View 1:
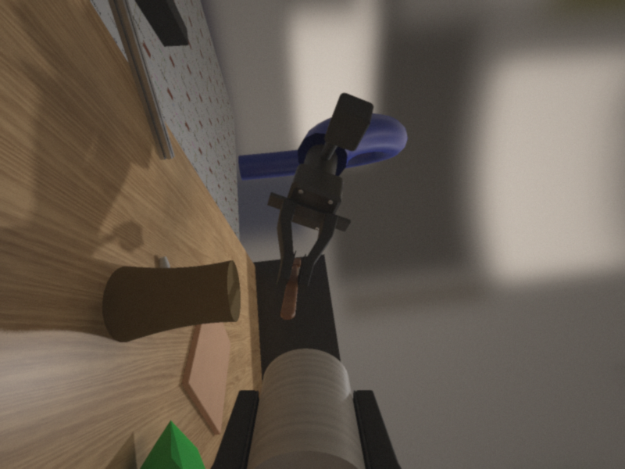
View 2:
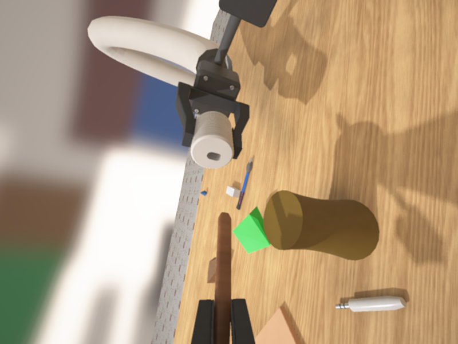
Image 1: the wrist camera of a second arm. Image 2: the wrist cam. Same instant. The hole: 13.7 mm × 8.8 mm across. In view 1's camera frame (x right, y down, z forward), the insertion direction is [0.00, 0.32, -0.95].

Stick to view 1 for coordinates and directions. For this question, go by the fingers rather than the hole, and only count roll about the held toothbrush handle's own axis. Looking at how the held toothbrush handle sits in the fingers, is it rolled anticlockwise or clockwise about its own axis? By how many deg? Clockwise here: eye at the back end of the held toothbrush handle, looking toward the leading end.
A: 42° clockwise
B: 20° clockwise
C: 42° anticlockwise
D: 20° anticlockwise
B
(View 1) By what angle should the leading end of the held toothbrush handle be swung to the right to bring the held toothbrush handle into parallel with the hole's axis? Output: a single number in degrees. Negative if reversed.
1
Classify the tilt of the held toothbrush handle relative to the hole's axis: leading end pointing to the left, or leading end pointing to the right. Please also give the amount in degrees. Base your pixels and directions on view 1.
left, 1°
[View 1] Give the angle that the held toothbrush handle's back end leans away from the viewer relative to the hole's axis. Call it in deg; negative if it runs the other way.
7
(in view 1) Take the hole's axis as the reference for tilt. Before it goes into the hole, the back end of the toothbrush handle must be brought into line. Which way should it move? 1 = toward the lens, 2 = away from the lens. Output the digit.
1
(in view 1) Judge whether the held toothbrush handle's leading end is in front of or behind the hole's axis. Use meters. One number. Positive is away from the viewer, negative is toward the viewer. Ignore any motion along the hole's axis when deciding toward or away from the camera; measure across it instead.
0.0046
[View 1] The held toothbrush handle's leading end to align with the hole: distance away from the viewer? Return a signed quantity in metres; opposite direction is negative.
-0.0046
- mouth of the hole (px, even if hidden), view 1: (301, 384)
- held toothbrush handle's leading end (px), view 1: (287, 317)
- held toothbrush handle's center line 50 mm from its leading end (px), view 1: (291, 288)
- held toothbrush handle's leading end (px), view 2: (224, 213)
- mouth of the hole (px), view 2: (214, 156)
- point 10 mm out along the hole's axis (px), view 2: (214, 163)
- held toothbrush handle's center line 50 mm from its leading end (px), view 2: (223, 291)
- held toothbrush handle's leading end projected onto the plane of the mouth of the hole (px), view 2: (223, 162)
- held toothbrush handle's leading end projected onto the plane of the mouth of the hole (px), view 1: (279, 390)
